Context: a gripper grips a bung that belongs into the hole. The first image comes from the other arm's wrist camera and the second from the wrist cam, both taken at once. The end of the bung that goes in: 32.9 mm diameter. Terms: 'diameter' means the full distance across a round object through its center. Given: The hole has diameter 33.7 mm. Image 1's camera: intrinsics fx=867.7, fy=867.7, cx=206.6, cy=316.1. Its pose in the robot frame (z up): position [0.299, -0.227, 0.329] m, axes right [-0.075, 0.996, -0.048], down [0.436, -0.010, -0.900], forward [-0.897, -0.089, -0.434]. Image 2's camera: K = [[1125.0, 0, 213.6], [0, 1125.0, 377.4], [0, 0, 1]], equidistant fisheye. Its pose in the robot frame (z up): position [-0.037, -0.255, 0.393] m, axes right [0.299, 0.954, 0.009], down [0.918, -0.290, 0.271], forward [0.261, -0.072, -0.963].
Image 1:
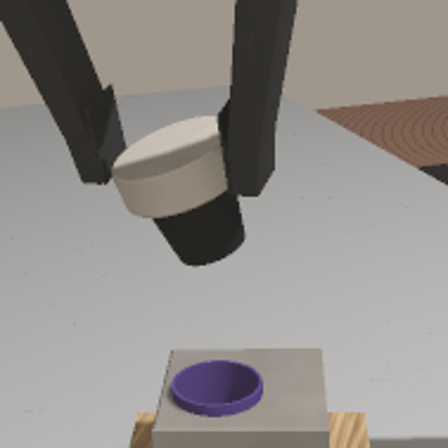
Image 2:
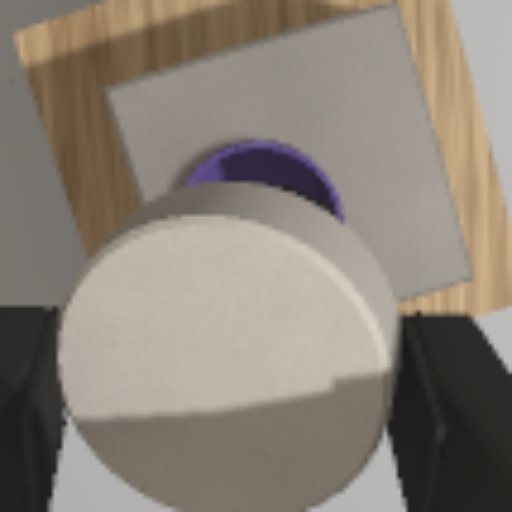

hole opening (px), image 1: (217, 382)
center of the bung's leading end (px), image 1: (212, 245)
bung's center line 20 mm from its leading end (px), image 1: (193, 200)
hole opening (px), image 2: (259, 226)
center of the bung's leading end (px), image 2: (275, 261)
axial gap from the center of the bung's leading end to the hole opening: 57.4 mm
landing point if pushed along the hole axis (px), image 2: (258, 215)
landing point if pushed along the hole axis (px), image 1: (218, 379)
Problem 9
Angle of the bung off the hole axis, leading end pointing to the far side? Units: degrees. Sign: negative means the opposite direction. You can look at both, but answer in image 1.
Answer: +7
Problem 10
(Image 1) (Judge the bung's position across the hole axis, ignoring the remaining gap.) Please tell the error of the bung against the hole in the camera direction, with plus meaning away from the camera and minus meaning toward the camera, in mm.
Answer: +2.3 mm
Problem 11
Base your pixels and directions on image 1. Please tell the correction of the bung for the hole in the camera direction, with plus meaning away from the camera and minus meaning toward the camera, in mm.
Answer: -2.3 mm
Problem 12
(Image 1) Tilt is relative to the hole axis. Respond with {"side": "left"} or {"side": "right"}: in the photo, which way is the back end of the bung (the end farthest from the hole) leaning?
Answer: {"side": "left"}
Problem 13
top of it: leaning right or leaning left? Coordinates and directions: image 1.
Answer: left
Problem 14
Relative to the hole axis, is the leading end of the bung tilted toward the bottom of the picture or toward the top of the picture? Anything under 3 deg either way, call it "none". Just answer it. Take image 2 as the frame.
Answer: up
